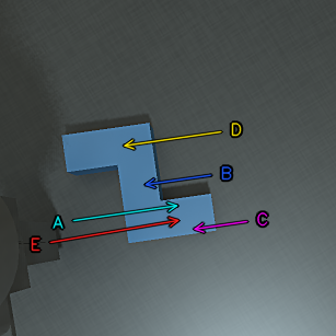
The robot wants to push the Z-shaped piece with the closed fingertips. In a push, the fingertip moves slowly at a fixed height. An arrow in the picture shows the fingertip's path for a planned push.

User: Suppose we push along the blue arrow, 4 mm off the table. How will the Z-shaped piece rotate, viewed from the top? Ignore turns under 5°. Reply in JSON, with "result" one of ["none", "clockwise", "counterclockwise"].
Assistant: {"result": "none"}
